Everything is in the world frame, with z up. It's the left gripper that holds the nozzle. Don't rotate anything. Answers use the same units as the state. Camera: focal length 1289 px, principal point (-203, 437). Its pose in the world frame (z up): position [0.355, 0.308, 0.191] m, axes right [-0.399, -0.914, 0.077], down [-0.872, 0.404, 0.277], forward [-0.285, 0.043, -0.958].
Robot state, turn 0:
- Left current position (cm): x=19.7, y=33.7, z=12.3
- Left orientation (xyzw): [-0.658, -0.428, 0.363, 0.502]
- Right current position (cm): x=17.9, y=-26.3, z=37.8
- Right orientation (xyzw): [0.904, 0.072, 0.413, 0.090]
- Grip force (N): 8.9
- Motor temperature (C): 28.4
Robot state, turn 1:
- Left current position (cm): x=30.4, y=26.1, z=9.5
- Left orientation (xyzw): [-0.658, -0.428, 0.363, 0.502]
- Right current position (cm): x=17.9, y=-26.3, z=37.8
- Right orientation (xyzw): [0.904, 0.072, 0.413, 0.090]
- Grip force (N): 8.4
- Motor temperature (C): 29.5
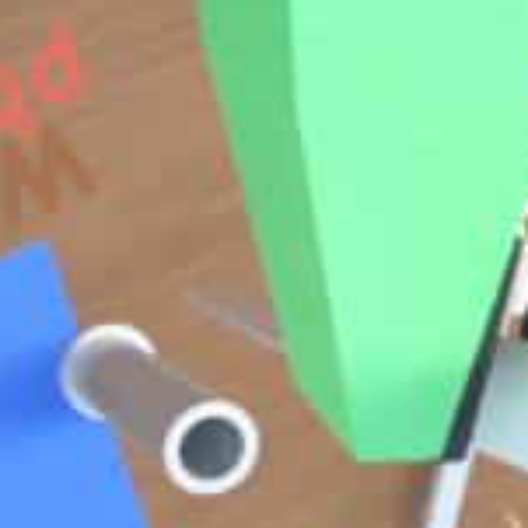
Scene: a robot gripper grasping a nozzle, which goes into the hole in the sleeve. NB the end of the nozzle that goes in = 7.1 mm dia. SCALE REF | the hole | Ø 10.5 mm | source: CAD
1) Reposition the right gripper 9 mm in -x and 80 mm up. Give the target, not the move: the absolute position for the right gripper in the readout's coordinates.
x=17.0, y=-26.3, z=45.8
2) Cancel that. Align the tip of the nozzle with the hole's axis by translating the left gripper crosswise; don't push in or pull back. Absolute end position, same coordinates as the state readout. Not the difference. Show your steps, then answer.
Now at x=30.4, y=26.1, z=9.5
Move by x=-2.9, y=0.0, z=0.0
x: 30.4 - 2.9 = 27.5
y: 26.1 + 0.0 = 26.1
z: 9.5 + 0.0 = 9.5
=> x=27.5, y=26.1, z=9.5
